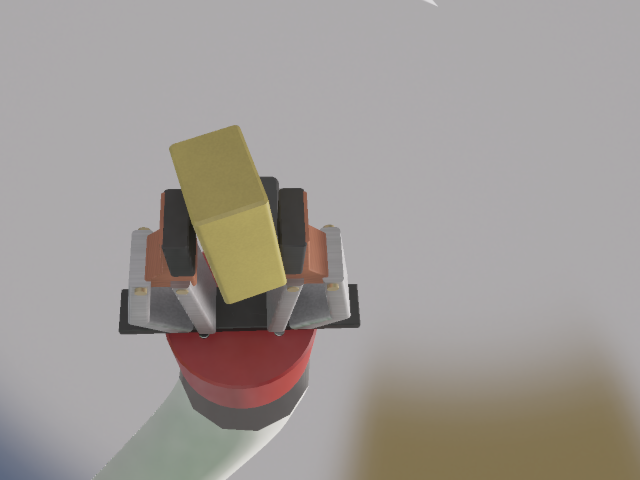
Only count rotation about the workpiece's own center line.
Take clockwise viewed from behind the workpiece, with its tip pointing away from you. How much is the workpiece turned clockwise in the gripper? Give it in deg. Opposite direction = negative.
+16

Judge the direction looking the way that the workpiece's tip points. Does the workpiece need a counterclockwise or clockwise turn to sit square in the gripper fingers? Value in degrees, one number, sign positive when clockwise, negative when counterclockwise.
-16
